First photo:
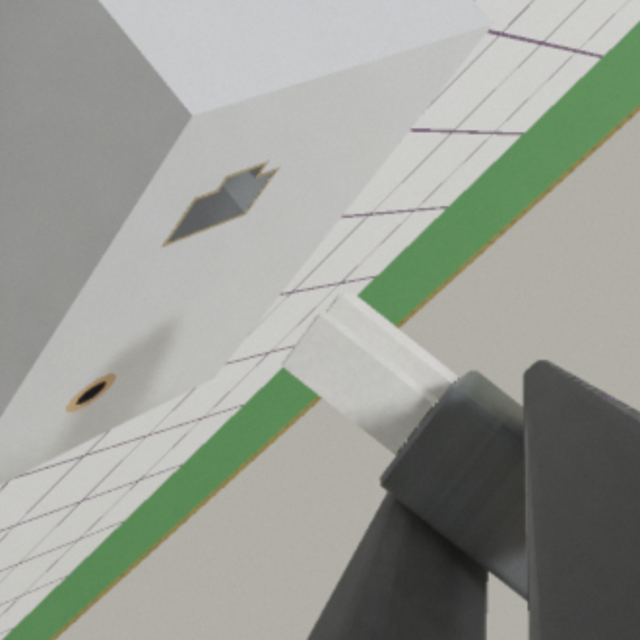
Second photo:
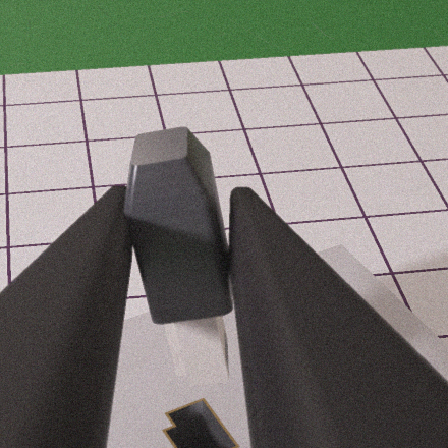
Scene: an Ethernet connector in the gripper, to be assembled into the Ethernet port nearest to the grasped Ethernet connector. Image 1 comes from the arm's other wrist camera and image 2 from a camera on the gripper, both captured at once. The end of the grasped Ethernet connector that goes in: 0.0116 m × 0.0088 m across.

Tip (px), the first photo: (313, 333)
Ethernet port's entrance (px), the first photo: (221, 206)
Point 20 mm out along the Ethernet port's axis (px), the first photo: (340, 354)
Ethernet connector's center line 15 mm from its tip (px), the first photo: (426, 422)
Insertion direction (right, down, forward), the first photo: [-0.63, -0.77, 0.04]
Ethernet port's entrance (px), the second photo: (201, 429)
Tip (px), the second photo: (209, 363)
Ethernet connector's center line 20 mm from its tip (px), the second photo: (187, 266)
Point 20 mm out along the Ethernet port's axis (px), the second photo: (203, 349)
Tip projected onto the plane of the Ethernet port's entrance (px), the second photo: (207, 428)
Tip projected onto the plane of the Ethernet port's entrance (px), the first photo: (215, 213)
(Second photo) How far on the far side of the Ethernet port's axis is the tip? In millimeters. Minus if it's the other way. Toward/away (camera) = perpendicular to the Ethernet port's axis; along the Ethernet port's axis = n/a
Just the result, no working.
0.4
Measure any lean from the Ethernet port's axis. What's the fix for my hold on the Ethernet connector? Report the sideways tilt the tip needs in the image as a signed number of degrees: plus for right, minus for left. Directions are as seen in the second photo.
-12°
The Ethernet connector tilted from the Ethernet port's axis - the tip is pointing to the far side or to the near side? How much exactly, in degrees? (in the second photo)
6° to the near side
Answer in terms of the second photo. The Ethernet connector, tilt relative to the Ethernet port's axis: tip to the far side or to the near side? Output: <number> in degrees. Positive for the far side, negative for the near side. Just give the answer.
-6
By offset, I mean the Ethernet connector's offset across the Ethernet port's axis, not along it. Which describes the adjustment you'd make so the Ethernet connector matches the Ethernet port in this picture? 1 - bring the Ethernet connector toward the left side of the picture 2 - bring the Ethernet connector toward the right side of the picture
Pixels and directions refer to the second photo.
1
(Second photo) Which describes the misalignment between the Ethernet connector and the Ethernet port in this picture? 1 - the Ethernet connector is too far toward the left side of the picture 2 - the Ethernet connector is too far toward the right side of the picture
2
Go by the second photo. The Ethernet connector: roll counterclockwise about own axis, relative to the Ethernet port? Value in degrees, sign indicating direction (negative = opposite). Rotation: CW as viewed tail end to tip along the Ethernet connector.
-28
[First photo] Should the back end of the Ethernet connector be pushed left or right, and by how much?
Left, 13°
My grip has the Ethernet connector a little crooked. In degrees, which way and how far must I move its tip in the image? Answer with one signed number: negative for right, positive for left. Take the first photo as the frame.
-13°
